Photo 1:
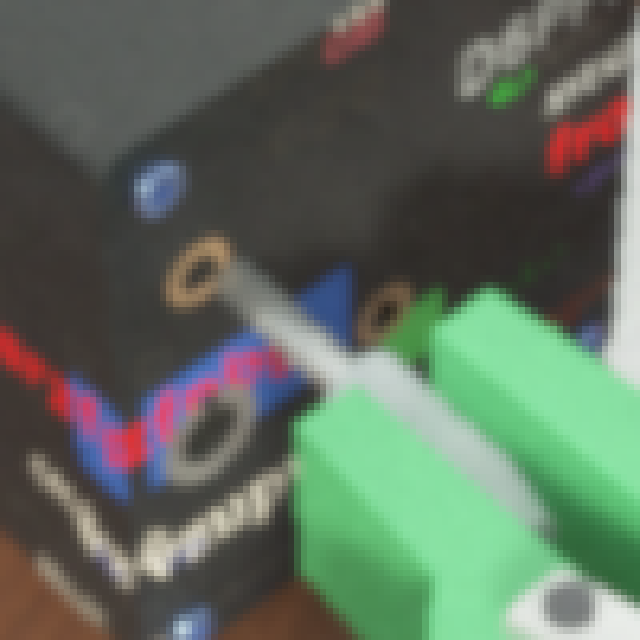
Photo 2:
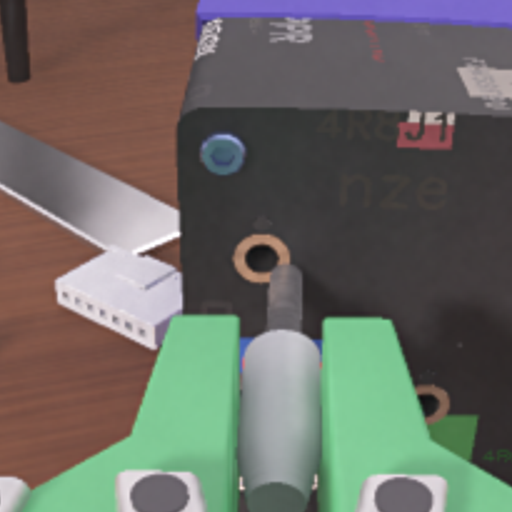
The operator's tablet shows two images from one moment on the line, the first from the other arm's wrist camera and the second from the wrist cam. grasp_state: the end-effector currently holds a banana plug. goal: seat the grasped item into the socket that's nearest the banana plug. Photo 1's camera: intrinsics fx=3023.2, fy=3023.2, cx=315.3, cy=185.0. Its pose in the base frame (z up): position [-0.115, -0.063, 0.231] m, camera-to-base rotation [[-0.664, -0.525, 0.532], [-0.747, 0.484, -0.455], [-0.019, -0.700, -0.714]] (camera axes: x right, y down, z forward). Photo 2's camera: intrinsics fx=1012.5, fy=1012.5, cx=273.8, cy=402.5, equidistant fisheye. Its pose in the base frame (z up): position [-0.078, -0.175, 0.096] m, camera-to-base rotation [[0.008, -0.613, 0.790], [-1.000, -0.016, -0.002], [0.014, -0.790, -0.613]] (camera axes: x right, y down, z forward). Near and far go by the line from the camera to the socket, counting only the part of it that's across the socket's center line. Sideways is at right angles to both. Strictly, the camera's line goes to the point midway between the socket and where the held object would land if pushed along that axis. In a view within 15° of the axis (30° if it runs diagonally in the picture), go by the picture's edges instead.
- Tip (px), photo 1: (226,273)
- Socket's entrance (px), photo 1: (198,272)
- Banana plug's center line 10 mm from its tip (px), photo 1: (298,337)
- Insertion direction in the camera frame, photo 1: [-0.66, -0.52, 0.53]
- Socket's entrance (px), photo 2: (261,258)
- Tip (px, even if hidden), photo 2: (286,275)
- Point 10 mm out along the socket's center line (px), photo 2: (260,301)
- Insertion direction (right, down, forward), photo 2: [0.01, -0.61, 0.79]
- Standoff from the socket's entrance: 0 mm
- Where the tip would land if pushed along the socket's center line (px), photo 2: (286,274)
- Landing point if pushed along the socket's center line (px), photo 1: (225,272)
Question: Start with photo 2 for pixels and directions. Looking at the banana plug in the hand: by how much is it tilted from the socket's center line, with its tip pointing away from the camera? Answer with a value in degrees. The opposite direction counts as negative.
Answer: -1
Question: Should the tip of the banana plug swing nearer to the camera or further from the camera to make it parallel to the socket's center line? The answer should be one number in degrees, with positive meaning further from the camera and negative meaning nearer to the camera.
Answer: +1
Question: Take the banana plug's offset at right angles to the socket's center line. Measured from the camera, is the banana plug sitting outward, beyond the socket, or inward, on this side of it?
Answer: Outward
